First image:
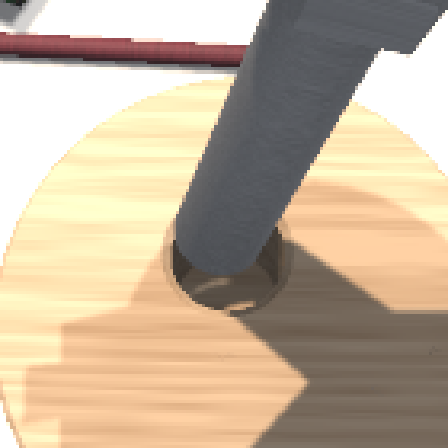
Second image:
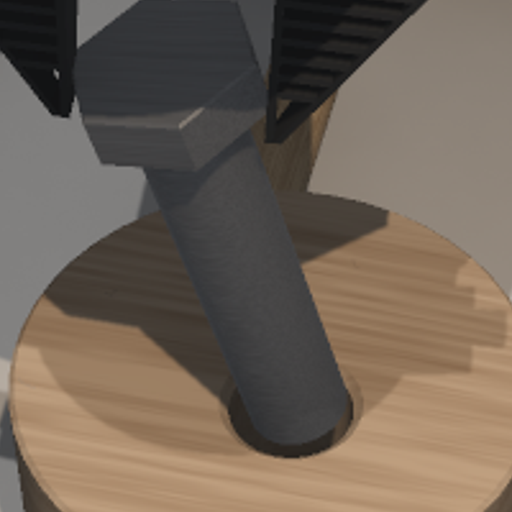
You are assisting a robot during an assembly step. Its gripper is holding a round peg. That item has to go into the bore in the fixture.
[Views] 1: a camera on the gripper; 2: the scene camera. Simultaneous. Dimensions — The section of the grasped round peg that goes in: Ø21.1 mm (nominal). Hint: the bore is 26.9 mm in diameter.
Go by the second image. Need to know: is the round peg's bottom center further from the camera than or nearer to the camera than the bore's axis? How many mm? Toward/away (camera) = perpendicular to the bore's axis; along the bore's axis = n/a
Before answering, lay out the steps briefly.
The second image: bottom at (298, 404), bore at (291, 403)
The first image: bottom at (218, 232), bore at (228, 250)
Let g be the gap along the axis, d the offset away from the second image's camera, and s the offset to the right in the second image
s ≈ 1.6 mm
In the second image it looks -0.2 mm out along the axis: 0.64 g + 0.76 d = -0.2
In the first image it looks 4.1 mm out along the axis: 0.37 g - 0.91 d - 0.2 s = 4.1
Solving: g = 3.7 mm, d = -3.4 mm
Answer: nearer, 3.4 mm
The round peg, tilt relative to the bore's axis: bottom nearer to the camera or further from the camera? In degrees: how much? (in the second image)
further, 2°
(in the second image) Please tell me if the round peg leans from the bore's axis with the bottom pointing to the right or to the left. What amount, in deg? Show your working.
Bottom at (298, 404)
50 mm back along its center line: (236, 249)
If it were straight, that would be at (300, 238)
The difference has a component of 63.8 px to the left
At about 5.18 px/mm, that's 63.8 / 5.18 = 12.3 mm
Its tail end leans asin(12.3 / 50) = 14° that way, so its bottom points to the right
Answer: right, 14°
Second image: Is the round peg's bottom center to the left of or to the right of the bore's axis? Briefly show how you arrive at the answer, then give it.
Bottom at (298, 404), bore at (291, 403)
Gap along the axis ≈ 3.7 mm
Pushed straight in, it lands at (298, 415)
Its miss has a component of 7.6 px to the right
Scale that way ≈ 4.71 px/mm
Offset = 7.6 / 4.71 = 1.6 mm
Answer: right
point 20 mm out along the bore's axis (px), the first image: (229, 214)
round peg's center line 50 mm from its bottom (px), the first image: (280, 109)
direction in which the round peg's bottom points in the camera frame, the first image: [-0.29, 0.65, 0.70]
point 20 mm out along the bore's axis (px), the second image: (291, 340)
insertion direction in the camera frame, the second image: [-0.08, 0.66, 0.75]
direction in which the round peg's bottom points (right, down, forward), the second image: [0.17, 0.62, 0.77]
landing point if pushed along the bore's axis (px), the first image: (218, 238)
